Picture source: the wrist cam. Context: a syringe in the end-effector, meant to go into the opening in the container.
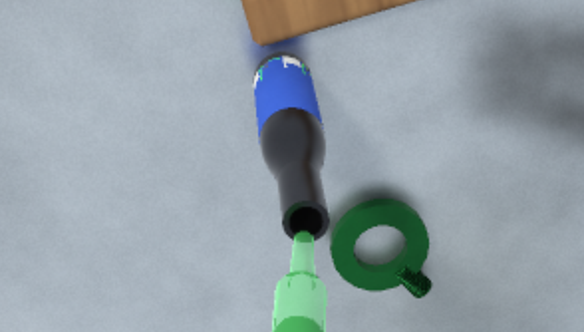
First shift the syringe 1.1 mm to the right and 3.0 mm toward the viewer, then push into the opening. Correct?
No. Tilt the syringe's tail end 6° to the right, pivoting on its leading end. Then make that move, and guide it straight in.

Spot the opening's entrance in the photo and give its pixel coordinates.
(305, 222)

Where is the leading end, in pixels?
(304, 240)

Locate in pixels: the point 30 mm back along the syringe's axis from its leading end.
(299, 315)

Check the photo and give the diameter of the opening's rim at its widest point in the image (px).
35 px

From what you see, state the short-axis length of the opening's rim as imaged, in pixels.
31 px

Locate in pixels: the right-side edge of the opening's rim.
(323, 219)

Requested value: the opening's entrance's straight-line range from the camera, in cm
21.2 cm

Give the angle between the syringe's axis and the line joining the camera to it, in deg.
30°
